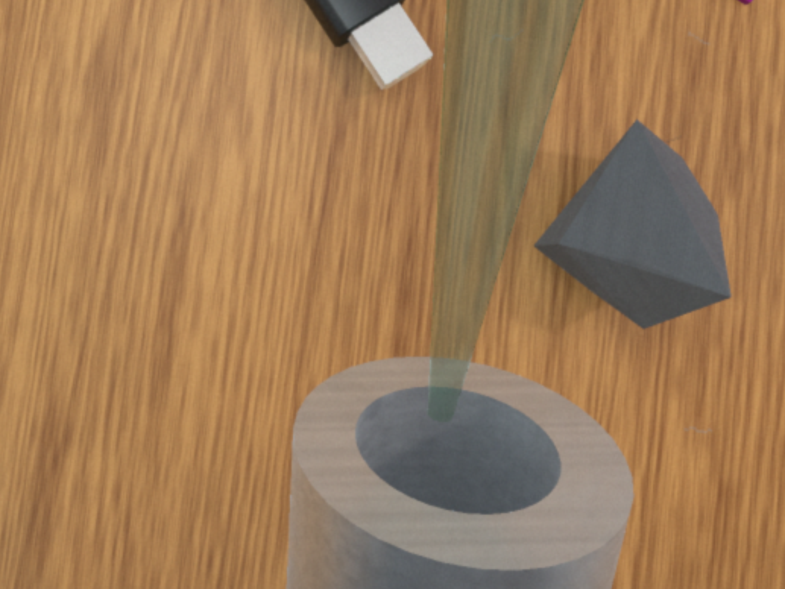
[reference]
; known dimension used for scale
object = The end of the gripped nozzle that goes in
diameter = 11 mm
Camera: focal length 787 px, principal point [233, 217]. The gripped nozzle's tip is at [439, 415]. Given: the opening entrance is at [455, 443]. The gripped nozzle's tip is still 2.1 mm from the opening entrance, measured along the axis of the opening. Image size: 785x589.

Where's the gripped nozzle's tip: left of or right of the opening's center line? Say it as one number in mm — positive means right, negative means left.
-1.6
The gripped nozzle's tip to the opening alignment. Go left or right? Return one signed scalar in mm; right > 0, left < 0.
1.6
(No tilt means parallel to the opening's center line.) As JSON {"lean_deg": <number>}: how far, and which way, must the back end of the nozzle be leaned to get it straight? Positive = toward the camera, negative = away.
{"lean_deg": 5}
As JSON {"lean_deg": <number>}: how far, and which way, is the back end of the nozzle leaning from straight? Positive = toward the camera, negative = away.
{"lean_deg": -5}
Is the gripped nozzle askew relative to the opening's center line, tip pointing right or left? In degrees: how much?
Left, 2°
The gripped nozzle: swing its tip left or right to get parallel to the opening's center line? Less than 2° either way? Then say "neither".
Right
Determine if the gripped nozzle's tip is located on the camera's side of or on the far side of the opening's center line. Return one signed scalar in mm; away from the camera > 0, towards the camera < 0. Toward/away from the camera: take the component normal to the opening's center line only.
0.7
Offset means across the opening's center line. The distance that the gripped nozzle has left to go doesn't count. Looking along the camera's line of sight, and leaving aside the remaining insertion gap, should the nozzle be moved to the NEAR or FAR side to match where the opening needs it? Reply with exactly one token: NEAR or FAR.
NEAR
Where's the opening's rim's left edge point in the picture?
[356, 423]
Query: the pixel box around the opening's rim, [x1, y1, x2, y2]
[355, 386, 561, 513]
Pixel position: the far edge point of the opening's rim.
[461, 389]
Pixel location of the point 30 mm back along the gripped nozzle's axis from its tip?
[498, 85]
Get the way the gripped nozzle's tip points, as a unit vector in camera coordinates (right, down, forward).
[-0.08, 0.95, 0.30]
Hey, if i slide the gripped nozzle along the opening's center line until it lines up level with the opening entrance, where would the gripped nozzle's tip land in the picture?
[437, 434]
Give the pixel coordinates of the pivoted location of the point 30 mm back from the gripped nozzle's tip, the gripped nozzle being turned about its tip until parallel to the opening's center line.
[480, 89]
